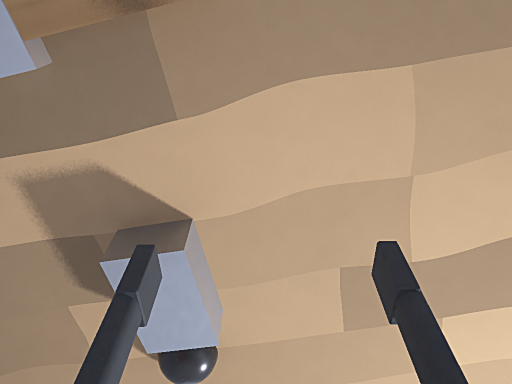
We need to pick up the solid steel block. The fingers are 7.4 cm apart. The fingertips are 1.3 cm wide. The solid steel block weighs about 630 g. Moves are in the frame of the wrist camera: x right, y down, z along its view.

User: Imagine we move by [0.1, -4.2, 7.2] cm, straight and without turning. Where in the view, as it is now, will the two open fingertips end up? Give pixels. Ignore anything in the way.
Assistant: [196, 158] and [332, 155]

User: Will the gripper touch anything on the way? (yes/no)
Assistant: yes

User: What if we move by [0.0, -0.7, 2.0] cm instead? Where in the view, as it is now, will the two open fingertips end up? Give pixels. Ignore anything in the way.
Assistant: [172, 235] and [357, 232]

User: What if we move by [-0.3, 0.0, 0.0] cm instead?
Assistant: [150, 261] and [364, 258]
